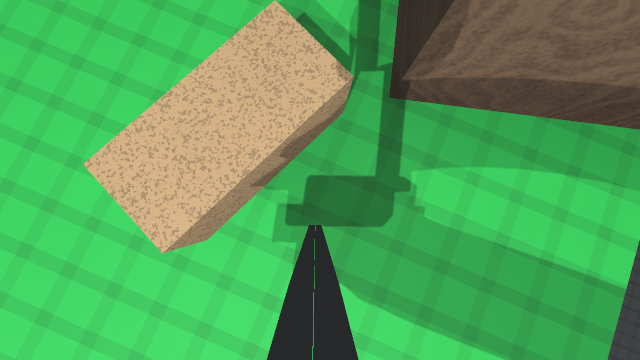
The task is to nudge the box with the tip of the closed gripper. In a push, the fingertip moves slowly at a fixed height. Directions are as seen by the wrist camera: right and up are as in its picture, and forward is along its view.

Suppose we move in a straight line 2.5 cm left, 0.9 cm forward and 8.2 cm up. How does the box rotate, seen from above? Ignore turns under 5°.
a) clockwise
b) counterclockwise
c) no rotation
b

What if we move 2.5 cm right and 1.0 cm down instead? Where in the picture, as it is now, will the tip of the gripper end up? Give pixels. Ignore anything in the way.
(359, 248)
